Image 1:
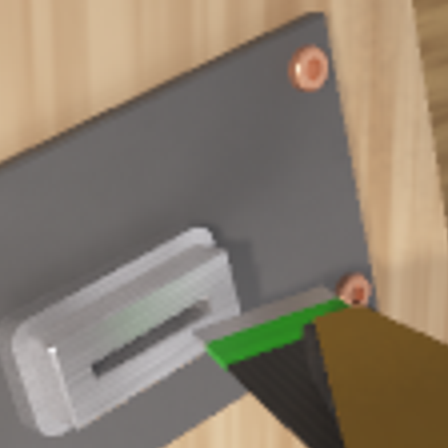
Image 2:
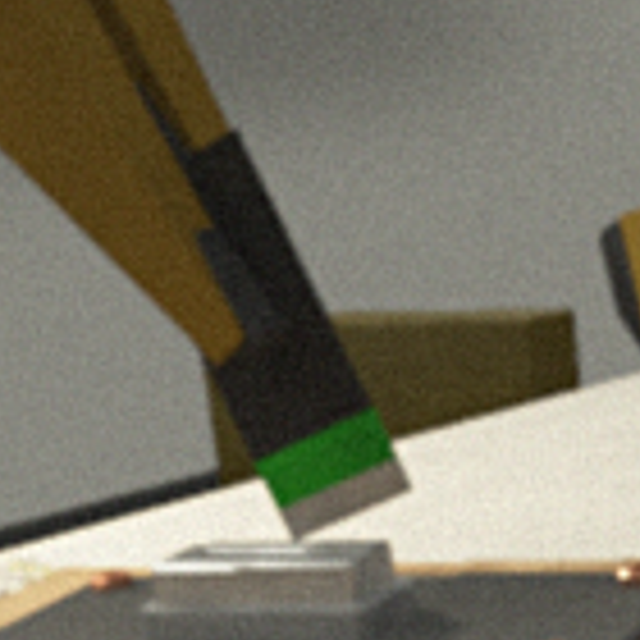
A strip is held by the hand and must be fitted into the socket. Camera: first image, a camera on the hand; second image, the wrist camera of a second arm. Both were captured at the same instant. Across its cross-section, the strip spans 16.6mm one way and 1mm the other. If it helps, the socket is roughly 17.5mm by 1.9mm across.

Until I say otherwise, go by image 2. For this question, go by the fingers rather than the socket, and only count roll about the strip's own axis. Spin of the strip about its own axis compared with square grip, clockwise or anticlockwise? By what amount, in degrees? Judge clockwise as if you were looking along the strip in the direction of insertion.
2 degrees clockwise
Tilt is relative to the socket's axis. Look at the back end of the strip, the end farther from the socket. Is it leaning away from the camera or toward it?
Away
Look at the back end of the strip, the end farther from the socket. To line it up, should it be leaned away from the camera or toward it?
Toward it
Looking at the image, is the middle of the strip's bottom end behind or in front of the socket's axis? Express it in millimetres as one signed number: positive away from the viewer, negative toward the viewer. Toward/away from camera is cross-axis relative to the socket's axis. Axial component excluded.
-7.2
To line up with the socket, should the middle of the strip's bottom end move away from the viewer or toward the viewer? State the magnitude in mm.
7.2 mm away
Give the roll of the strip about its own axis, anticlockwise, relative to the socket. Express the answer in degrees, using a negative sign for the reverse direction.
-2
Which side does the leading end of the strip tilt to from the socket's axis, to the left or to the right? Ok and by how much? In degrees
19 degrees right
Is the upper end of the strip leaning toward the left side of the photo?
Yes
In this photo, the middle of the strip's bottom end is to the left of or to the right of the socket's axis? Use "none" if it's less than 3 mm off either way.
right
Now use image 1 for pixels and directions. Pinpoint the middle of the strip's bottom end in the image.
(258, 311)
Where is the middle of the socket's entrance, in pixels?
(153, 337)
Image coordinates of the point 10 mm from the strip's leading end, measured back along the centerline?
(295, 343)
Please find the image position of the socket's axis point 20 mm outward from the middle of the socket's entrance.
(275, 373)
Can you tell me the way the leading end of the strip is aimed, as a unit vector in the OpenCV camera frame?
[-0.25, -0.41, 0.87]
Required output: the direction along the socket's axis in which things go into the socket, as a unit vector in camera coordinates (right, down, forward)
[-0.54, -0.23, 0.81]
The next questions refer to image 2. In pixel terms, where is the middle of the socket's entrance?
(269, 552)
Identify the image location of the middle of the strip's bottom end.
(352, 516)
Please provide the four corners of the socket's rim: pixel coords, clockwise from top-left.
(200, 555), (208, 551), (340, 548), (333, 553)
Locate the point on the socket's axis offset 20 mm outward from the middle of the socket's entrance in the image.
(245, 381)
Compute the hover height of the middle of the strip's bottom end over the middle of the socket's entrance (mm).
4.3
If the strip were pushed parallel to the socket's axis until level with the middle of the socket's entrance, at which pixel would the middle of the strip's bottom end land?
(357, 554)
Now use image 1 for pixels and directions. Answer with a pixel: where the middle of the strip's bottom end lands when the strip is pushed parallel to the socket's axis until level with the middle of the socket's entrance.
(233, 305)
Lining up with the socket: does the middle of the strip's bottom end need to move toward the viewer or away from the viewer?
toward
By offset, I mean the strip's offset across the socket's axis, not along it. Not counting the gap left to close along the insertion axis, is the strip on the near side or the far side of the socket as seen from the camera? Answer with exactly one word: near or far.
far
